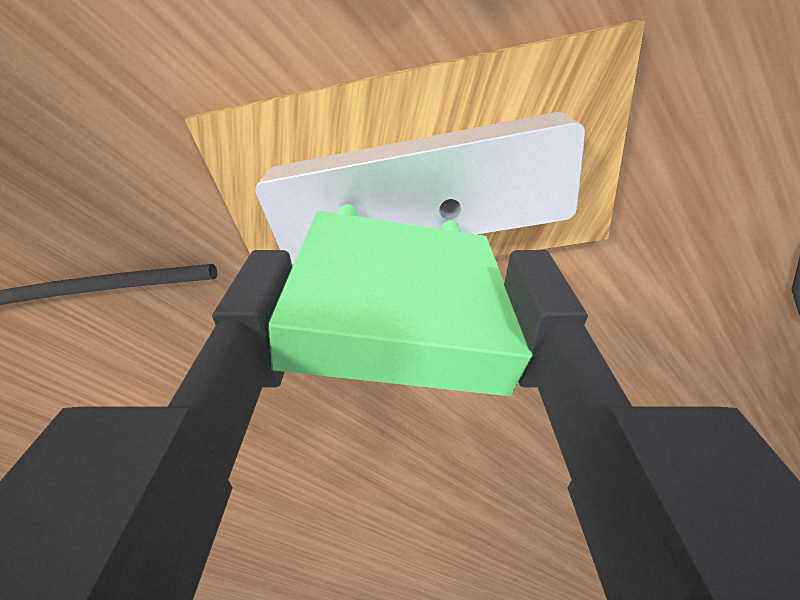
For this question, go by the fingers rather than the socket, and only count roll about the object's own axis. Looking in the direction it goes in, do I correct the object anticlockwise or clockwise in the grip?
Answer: anticlockwise
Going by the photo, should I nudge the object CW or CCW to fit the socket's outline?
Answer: Nudge it 19.8° CCW.
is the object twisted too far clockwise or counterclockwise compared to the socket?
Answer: clockwise
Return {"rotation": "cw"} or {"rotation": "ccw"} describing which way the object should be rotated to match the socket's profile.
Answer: {"rotation": "ccw"}
